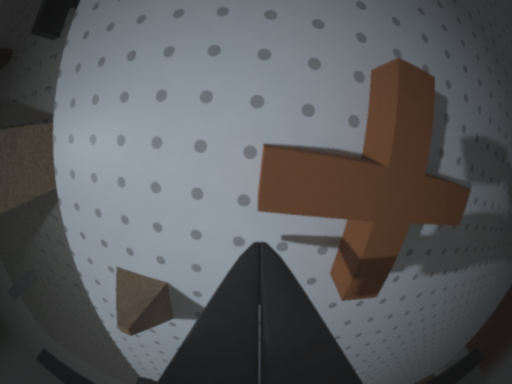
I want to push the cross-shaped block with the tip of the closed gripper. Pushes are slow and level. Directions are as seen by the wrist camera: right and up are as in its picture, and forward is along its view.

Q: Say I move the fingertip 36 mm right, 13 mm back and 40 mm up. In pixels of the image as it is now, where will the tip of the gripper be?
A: (327, 174)

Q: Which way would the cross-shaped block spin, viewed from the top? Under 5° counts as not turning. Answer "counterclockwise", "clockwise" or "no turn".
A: clockwise
